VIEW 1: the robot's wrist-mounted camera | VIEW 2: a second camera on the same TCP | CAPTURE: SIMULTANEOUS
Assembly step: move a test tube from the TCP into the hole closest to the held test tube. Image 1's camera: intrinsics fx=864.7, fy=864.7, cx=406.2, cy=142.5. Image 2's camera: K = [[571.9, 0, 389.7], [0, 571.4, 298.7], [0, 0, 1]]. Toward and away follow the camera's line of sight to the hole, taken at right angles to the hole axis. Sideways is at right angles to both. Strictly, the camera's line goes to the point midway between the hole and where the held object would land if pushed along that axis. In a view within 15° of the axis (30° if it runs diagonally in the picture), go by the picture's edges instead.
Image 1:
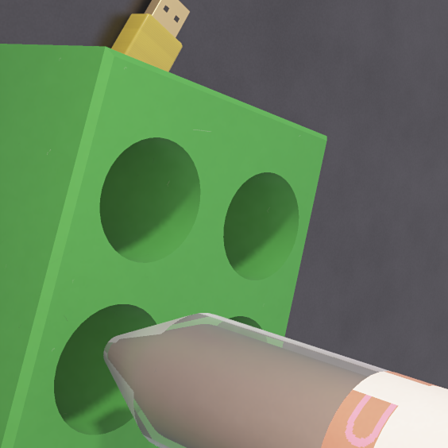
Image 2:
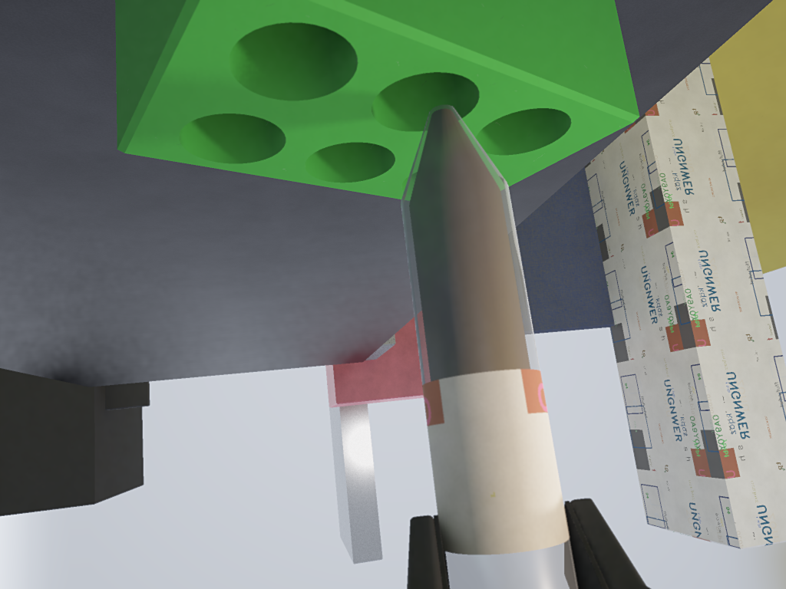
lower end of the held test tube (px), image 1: (117, 350)
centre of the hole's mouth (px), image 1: (111, 368)
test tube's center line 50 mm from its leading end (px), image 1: (295, 422)
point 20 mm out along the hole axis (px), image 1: (178, 391)
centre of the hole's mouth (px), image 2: (425, 104)
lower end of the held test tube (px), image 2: (441, 112)
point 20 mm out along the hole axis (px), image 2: (435, 180)
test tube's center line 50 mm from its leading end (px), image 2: (470, 306)
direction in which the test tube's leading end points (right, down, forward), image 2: [-0.10, -0.96, 0.25]
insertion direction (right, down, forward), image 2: [-0.11, -0.97, 0.20]
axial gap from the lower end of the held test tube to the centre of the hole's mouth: 2 mm
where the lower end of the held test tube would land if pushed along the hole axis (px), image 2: (440, 105)
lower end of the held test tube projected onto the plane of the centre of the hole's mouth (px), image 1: (111, 349)
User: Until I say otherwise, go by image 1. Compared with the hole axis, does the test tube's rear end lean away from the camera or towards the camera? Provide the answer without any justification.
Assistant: towards
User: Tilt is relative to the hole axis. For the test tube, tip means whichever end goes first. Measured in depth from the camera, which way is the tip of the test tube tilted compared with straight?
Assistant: Away from the camera
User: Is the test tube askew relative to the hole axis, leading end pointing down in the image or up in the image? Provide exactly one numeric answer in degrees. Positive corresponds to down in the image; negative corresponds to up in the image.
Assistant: -2
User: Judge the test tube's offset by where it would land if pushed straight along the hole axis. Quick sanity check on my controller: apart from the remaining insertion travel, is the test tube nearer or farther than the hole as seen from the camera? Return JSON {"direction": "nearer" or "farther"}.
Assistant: {"direction": "nearer"}
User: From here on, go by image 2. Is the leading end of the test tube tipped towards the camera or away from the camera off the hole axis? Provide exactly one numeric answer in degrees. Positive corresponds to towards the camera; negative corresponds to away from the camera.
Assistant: -3
